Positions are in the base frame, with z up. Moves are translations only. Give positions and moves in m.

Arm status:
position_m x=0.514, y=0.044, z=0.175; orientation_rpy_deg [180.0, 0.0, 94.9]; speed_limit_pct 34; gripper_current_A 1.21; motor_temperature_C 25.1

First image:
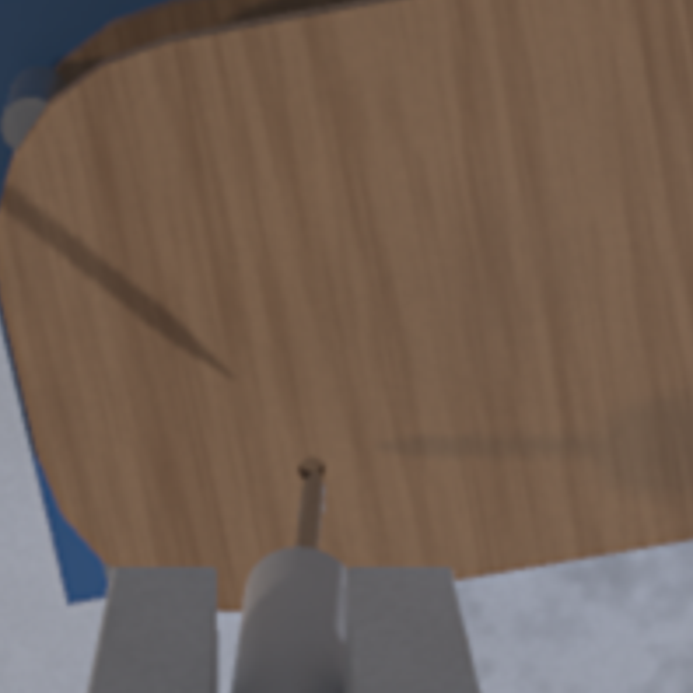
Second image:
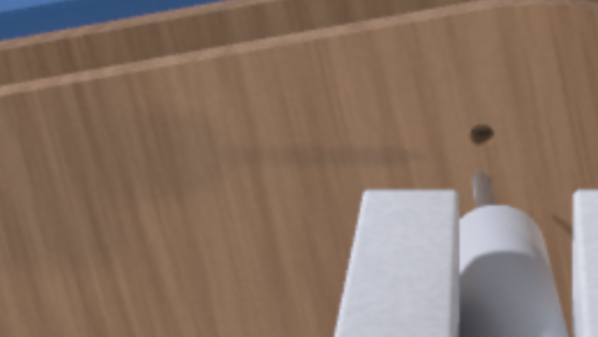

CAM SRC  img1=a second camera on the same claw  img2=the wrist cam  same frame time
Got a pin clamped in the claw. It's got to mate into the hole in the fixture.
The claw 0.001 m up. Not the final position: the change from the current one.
x=0.000, y=0.000, z=0.001
